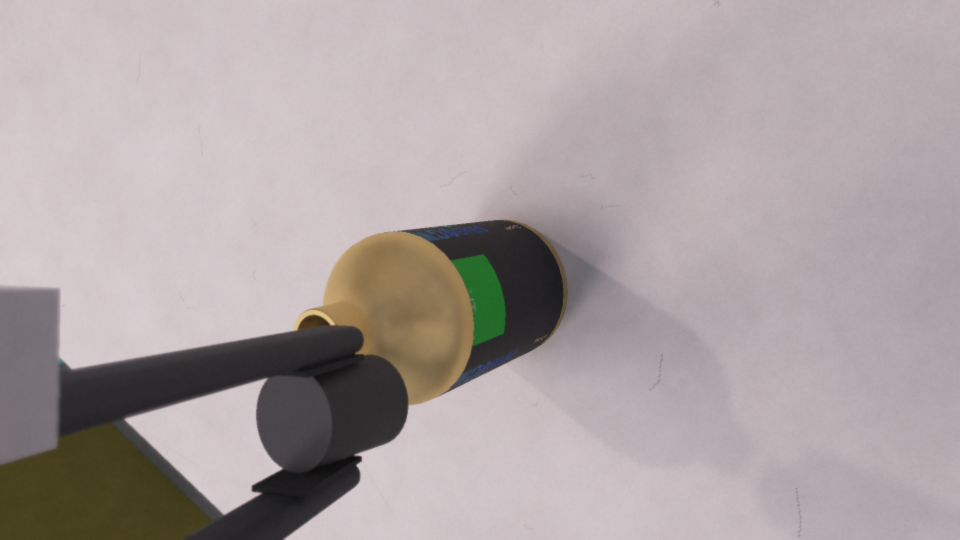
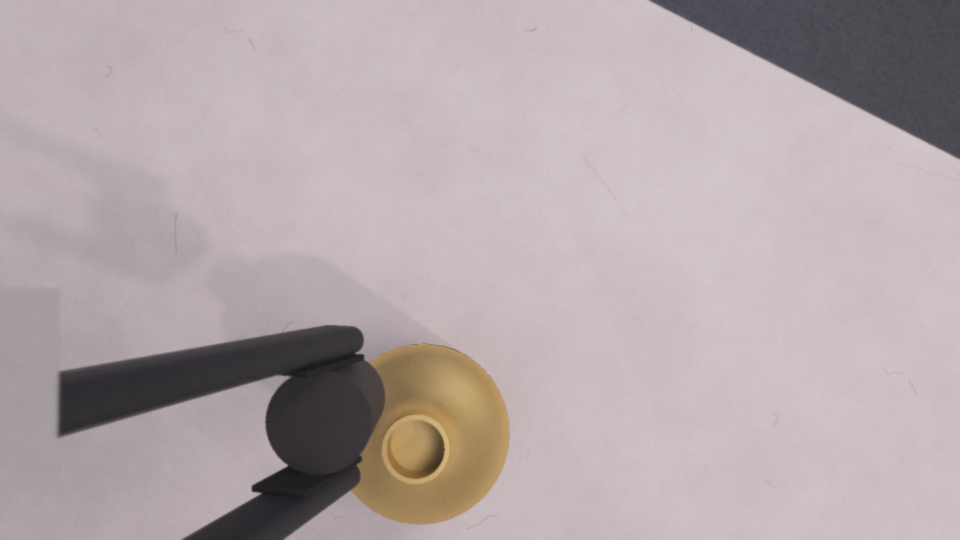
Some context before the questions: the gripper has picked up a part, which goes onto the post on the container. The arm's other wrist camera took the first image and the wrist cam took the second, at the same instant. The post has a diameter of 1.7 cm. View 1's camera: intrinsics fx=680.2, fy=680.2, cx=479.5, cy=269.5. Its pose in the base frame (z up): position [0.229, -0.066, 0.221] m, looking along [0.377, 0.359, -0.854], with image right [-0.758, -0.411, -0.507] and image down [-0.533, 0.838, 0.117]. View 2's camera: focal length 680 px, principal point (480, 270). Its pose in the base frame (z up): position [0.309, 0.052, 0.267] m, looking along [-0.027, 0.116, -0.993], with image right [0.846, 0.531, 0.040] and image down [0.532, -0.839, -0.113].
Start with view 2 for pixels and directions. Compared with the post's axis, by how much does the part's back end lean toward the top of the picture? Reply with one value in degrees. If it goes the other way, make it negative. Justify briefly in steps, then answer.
Leading end at (340, 397)
20 mm back along its center line: (324, 415)
If it were straight, that would be at (324, 404)
The difference has a component of 11.8 px toward the bottom of the picture
At about 4.84 px/mm, that's 11.8 / 4.84 = 2.4 mm
Its back end leans asin(2.4 / 20) = 7° that way, so its leading end points toward the top of the picture
Final answer: -7
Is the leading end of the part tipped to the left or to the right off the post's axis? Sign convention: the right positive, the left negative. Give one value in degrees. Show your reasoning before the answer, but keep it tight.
Leading end at (340, 397)
20 mm back along its center line: (324, 415)
If it were straight, that would be at (324, 404)
The difference has a component of 0.7 px to the left
At about 4.8 px/mm, that's 0.7 / 4.8 = 0.1 mm
Its back end leans asin(0.1 / 20) = 0° that way
Final answer: 0
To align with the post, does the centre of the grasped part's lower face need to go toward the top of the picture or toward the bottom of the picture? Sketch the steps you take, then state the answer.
Leading end at (340, 397), post at (415, 449)
Gap along the axis ≈ 1.4 mm
Pushed straight on, it lands at (341, 396)
Its miss has a component of 52.8 px toward the top of the picture
Scale that way ≈ 4.23 px/mm
Offset = 52.8 / 4.23 = 12.5 mm
Final answer: down
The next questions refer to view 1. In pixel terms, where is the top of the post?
(316, 342)
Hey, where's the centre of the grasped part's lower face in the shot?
(372, 399)
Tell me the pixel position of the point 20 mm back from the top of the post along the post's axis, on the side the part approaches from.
(253, 360)
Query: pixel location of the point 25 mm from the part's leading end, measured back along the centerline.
(294, 419)
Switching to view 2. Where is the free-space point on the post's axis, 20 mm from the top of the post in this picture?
(410, 463)
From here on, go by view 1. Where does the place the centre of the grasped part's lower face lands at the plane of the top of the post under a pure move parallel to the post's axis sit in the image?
(376, 398)
